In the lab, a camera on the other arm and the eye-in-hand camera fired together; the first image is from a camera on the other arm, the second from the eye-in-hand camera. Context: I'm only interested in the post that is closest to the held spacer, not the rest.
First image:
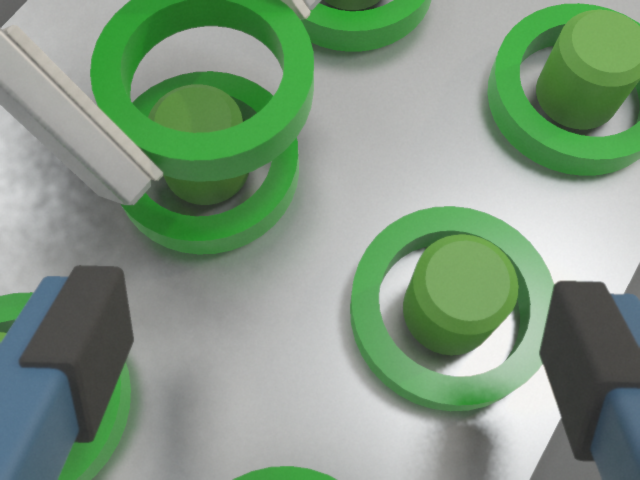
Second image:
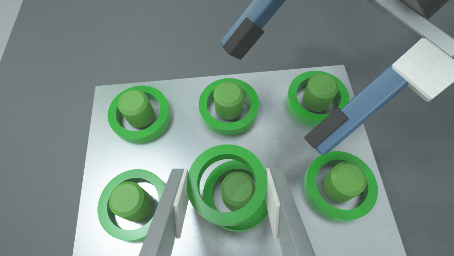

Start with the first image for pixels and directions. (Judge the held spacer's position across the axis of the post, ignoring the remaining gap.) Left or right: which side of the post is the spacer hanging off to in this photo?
right
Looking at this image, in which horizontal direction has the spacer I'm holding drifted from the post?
To the right.
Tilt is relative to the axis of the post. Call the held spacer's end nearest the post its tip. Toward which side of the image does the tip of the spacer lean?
Left
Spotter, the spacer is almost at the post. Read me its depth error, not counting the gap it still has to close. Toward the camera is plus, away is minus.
-3.4 mm
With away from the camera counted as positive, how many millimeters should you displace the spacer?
-3.4 mm
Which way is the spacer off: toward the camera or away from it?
Away from the camera, 3.4 mm.
